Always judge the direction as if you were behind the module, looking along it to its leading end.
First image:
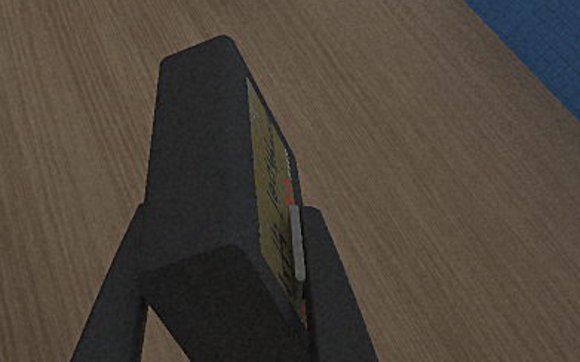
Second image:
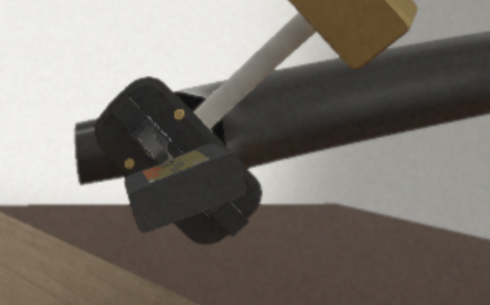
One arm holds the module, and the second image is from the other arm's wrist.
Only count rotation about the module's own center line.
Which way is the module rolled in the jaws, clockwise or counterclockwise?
Counterclockwise
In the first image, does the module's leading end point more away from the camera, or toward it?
Away
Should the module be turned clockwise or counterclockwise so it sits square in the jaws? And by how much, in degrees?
25° clockwise
